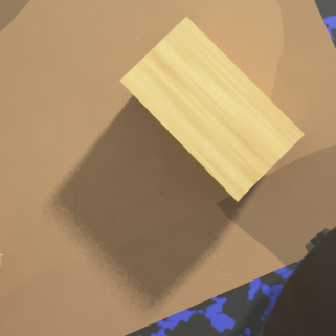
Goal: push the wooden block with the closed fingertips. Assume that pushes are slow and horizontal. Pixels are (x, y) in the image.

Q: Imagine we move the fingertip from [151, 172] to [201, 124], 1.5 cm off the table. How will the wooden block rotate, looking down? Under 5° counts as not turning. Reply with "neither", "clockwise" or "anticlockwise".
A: neither
